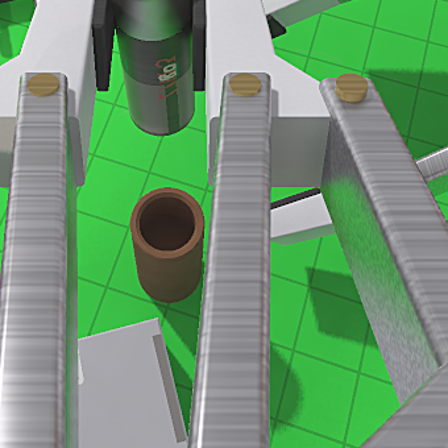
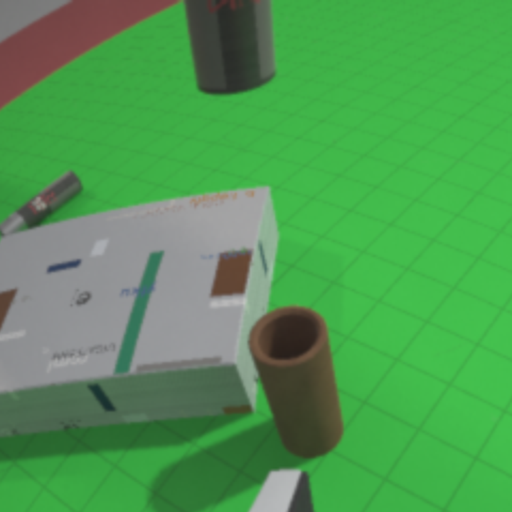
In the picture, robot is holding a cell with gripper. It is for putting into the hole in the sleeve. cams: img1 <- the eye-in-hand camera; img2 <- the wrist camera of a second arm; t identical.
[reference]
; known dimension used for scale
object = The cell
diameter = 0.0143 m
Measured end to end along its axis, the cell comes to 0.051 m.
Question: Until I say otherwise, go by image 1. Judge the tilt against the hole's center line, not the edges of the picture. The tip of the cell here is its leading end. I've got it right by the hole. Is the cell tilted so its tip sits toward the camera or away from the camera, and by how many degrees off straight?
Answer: Tip toward the camera, 2°
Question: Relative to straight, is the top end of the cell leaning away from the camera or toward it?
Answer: It leans 2 degrees away from the camera.
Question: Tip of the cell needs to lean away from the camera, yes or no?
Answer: Yes
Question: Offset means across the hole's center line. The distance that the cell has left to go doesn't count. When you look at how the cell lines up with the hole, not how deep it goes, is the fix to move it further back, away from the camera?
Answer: No
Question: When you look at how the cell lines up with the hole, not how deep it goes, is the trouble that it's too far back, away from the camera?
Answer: Yes
